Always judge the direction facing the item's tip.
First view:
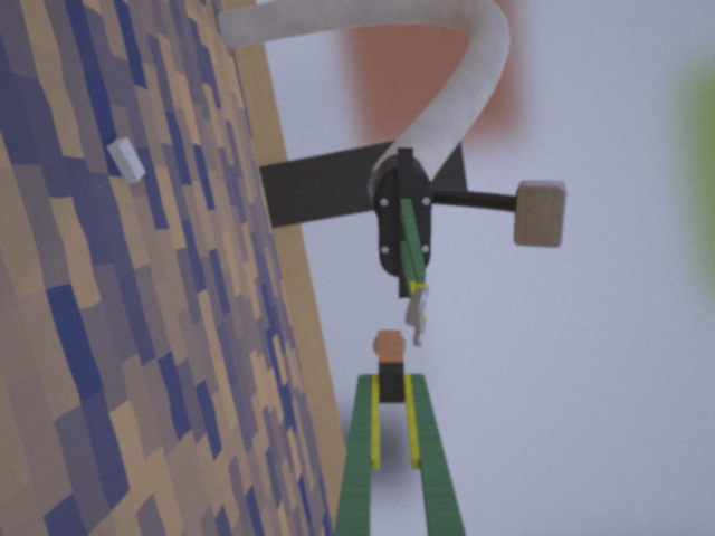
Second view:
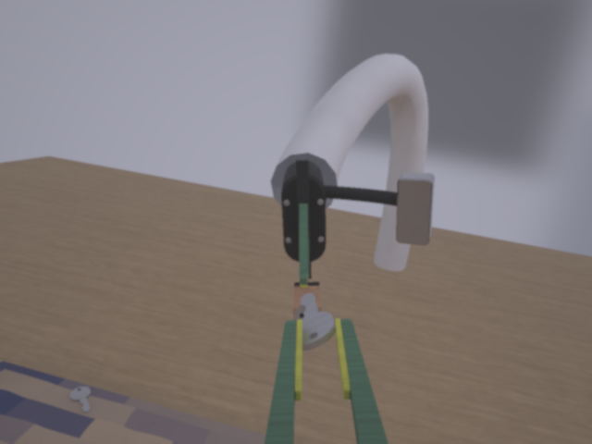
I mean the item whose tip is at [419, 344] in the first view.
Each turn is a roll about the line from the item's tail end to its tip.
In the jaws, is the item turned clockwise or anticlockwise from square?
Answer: clockwise
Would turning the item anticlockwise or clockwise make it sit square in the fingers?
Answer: anticlockwise
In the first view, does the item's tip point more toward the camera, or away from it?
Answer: toward
